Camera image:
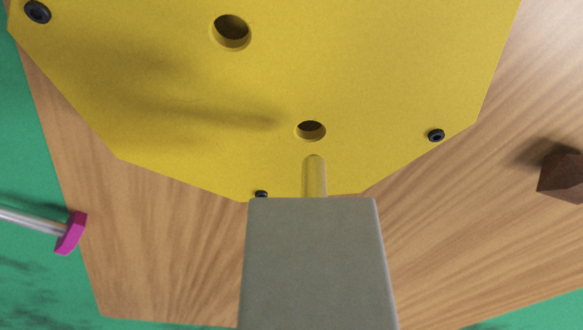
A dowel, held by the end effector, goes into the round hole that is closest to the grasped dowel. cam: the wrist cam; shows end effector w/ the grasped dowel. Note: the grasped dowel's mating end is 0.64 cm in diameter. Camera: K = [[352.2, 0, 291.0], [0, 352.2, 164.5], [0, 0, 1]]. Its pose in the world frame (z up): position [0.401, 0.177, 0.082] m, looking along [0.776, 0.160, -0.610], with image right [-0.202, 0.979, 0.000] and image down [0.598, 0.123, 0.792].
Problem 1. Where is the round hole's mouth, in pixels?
[309, 131]
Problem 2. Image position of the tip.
[313, 157]
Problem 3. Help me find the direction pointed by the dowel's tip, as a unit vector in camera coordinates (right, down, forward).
[0.04, -0.79, 0.61]
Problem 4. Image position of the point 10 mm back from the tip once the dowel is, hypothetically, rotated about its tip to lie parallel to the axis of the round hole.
[315, 188]
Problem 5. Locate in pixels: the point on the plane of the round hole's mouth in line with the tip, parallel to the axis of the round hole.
[312, 131]
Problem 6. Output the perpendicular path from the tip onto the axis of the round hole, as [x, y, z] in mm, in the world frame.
[0.2, -0.7, 0.0]
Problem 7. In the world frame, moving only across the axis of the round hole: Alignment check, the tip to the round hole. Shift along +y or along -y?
-y
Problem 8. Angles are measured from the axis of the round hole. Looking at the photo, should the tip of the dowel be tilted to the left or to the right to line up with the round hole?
To the left.
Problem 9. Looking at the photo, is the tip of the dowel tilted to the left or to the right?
To the right.
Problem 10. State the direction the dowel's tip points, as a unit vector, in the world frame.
[-0.01, 0.04, -1.00]
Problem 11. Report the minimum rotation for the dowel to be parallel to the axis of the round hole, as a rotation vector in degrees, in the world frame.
[-2, 0, 0]
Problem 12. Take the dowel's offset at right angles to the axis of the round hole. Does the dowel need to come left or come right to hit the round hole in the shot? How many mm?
Left, 0.7 mm
